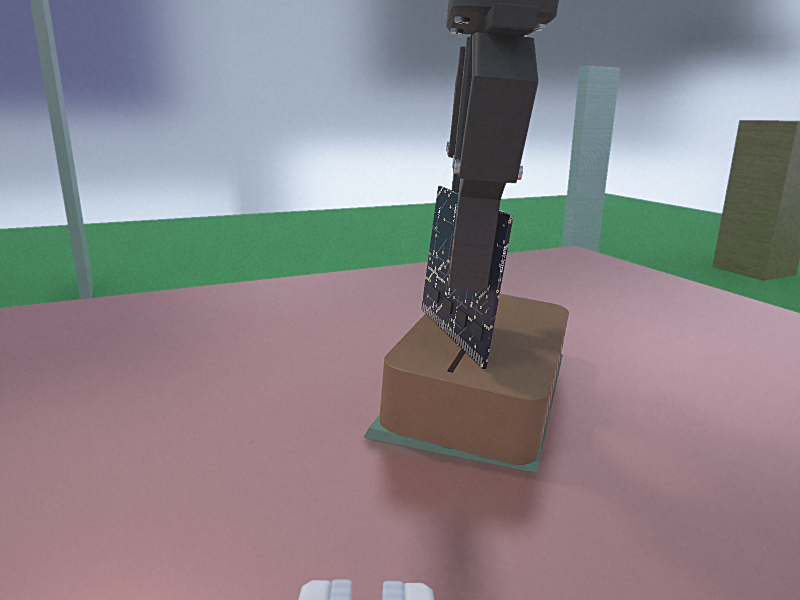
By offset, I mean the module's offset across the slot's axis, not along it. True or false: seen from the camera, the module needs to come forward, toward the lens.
True

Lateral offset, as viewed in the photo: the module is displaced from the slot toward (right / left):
Left

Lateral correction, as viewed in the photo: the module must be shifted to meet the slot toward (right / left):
Right

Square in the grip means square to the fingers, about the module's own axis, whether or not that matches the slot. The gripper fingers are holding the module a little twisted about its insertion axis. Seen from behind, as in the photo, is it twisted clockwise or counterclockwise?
Counterclockwise

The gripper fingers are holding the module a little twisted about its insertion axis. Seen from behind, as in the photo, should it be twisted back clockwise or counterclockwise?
Clockwise

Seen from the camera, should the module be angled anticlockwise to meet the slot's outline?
No

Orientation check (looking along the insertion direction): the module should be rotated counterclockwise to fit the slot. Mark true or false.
False

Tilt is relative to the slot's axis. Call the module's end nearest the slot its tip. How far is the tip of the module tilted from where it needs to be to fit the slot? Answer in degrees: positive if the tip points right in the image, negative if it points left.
-2°

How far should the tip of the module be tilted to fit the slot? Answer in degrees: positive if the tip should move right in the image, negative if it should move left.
+2°
